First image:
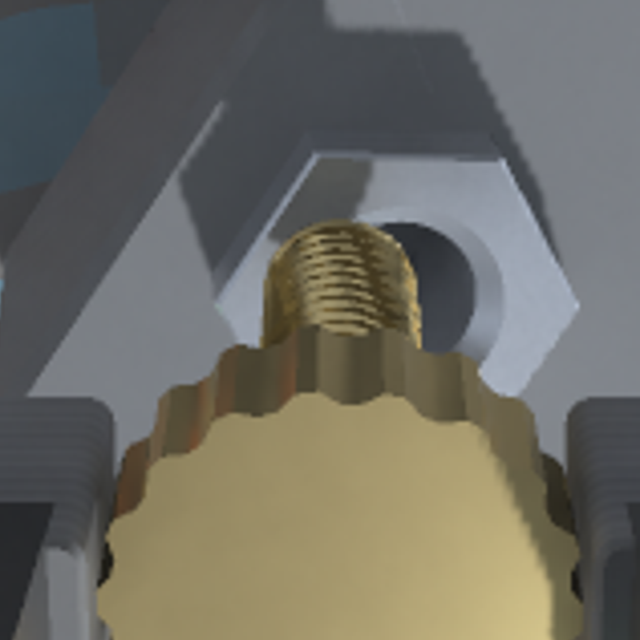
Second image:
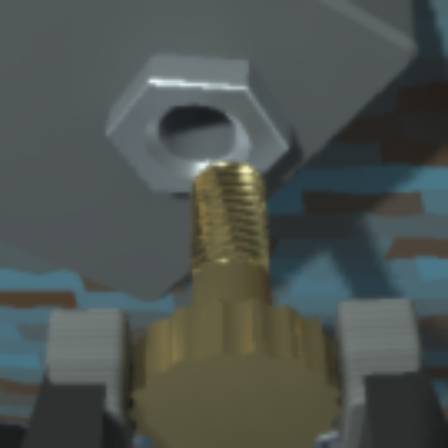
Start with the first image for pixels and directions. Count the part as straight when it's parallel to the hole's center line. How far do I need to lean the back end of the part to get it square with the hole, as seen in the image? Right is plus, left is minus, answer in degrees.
6.7°
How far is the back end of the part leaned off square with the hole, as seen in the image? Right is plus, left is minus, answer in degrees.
-6.7°
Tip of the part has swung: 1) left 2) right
2
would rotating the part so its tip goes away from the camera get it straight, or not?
yes
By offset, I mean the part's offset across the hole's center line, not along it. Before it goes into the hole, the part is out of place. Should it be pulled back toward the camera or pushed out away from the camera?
Pushed out
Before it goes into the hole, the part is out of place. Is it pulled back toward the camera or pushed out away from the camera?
Pulled back
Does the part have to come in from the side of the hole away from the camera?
No
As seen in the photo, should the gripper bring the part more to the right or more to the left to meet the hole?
It should bring it more to the right.
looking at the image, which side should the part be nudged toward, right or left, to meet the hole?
right
